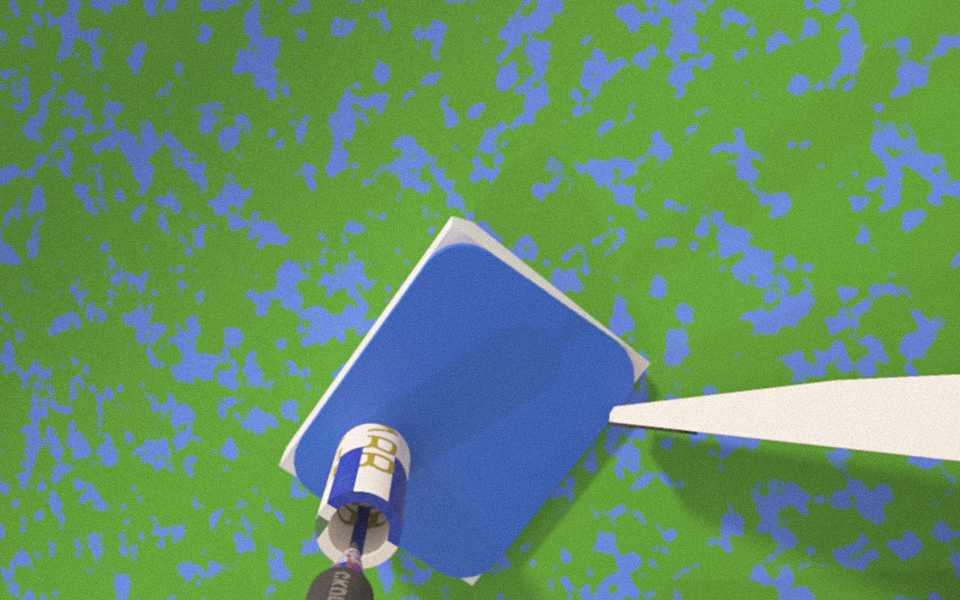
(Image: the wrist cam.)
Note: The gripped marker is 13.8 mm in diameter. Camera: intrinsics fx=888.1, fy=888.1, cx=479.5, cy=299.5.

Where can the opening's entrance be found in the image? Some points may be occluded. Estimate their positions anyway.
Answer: (358, 530)

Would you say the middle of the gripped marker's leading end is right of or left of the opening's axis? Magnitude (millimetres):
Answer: 0 mm

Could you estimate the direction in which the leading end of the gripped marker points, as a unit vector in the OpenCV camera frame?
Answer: [-0.04, -0.10, 0.99]

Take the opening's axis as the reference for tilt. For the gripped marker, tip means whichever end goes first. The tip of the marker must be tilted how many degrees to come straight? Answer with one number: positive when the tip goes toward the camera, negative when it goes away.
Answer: +9°

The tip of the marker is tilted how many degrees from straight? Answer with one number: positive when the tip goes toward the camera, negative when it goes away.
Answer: -9°

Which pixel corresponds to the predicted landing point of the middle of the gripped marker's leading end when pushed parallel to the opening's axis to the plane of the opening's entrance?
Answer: (356, 536)

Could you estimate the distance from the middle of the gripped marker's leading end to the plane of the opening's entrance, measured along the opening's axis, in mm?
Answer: 4 mm

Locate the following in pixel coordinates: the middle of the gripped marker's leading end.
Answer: (354, 545)

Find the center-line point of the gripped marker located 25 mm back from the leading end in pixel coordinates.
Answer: (343, 588)

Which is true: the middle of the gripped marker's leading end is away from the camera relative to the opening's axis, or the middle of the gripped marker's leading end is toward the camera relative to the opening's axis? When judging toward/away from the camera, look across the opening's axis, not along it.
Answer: Away

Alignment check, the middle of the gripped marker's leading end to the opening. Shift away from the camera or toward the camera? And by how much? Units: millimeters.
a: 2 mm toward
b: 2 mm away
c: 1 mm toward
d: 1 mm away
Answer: a

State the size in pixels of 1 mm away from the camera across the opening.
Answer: 3.7
